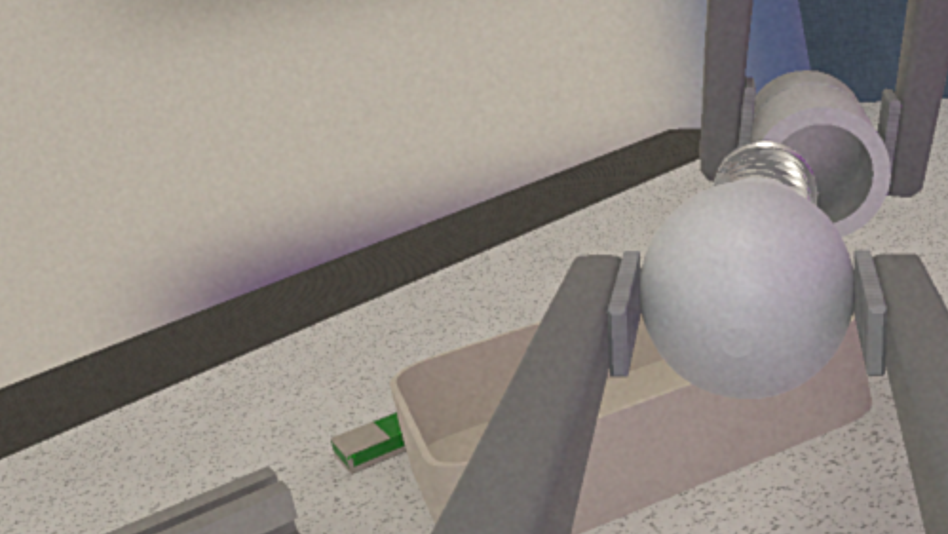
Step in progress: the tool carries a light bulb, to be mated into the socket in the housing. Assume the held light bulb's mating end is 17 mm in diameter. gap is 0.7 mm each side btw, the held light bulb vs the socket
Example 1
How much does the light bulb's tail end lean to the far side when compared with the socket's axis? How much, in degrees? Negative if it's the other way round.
+2
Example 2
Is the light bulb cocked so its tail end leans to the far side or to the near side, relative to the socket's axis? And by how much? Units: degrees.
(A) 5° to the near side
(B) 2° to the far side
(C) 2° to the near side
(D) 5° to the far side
B
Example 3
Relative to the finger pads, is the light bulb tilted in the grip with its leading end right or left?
right
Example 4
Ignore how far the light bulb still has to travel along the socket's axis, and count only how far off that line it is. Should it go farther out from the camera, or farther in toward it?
Farther out from the camera, 5.6 mm.
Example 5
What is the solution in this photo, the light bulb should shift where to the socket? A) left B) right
B
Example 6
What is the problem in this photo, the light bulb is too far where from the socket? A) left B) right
A
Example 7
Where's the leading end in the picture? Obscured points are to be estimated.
(765, 188)
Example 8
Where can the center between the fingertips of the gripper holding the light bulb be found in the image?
(747, 279)
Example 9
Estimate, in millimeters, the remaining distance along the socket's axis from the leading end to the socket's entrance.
15.5 mm
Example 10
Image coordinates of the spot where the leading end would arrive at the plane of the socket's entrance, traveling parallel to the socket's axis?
(760, 160)
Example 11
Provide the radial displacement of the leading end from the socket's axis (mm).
11.0
